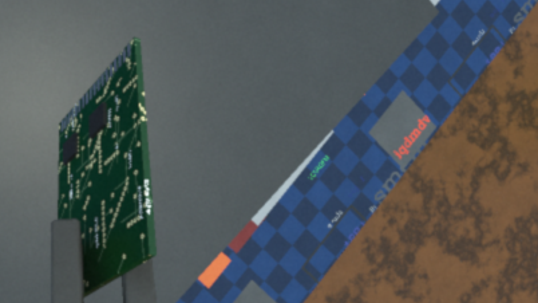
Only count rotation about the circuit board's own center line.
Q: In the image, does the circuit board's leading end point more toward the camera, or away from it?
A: away
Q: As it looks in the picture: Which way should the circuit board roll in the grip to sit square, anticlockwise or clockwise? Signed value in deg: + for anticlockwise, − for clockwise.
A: 31
